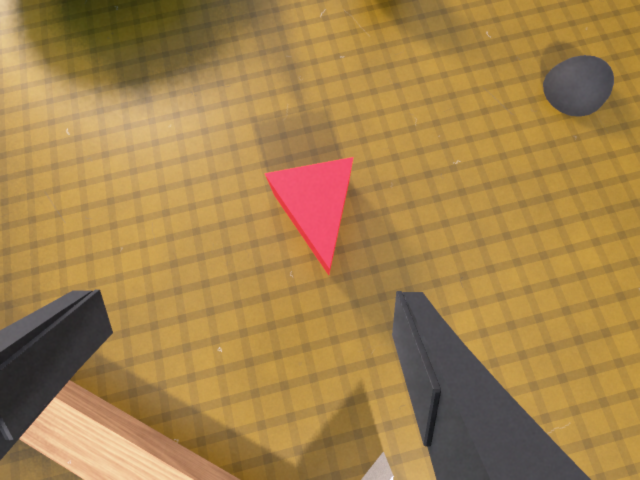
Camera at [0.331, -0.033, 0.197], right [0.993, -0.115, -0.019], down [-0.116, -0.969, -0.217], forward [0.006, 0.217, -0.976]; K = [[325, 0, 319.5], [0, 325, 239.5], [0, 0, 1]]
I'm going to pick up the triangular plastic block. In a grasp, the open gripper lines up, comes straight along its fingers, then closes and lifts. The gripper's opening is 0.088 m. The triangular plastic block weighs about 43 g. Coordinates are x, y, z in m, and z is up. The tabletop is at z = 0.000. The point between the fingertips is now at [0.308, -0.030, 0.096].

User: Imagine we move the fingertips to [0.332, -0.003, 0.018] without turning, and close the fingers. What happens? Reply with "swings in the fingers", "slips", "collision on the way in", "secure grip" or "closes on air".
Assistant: secure grip

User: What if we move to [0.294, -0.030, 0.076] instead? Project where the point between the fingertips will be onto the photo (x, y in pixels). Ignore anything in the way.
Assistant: [225, 316]

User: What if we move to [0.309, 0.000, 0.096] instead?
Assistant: [247, 218]

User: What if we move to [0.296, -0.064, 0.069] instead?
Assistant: [239, 412]

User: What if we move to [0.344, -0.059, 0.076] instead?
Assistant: [373, 384]

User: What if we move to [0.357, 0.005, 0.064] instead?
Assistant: [377, 215]

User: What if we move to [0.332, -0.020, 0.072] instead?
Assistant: [325, 279]

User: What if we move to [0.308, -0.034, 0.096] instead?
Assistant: [250, 325]

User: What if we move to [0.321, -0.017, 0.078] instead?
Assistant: [292, 271]
